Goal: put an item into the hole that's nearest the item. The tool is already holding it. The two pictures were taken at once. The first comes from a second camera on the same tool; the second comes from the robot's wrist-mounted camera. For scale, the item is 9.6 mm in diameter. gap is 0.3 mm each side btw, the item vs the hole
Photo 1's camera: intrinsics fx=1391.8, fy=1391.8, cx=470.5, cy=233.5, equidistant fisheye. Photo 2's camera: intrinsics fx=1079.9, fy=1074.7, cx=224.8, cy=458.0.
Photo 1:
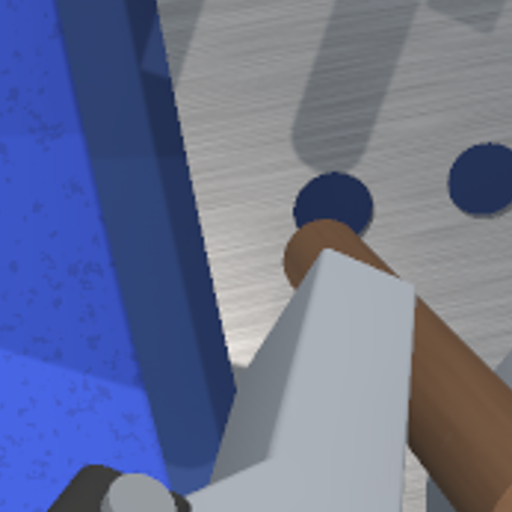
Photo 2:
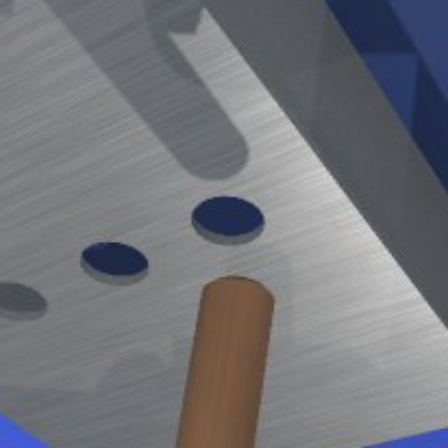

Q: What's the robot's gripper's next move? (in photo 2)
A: Swing the item's tail end 4 degrees right and 7 degrees closer to the camera, pivoting on its tip. Move the item 2 mm left and 2 mm farther from the camera. Then slide it straight in.
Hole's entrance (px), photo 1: (333, 211)
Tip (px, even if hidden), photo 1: (322, 257)
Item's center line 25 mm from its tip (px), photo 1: (378, 324)
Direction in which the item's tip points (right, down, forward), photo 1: [-0.32, -0.25, 0.91]
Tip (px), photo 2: (239, 292)
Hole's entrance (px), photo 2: (227, 221)
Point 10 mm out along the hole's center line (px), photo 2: (223, 279)
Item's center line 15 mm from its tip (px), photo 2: (222, 395)
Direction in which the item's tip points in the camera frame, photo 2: [0.14, -0.92, 0.36]
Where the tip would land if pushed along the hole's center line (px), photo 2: (244, 212)
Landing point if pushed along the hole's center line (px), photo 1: (310, 219)
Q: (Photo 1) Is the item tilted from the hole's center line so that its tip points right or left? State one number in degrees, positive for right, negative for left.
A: -8
